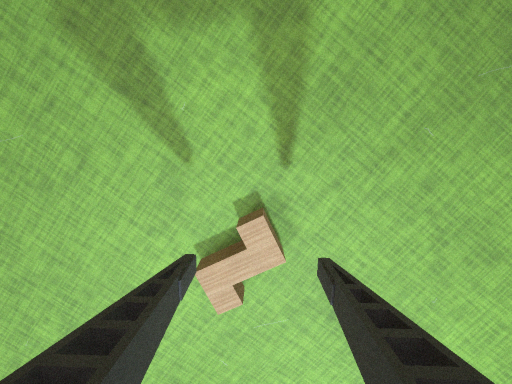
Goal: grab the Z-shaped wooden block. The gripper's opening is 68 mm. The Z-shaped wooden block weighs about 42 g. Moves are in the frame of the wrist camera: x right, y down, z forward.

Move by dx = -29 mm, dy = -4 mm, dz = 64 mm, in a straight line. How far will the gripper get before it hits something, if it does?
About 63 mm

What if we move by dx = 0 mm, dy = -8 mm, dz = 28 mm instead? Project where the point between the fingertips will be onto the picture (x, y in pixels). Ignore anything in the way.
(256, 239)

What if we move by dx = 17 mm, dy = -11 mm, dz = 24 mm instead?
(281, 236)
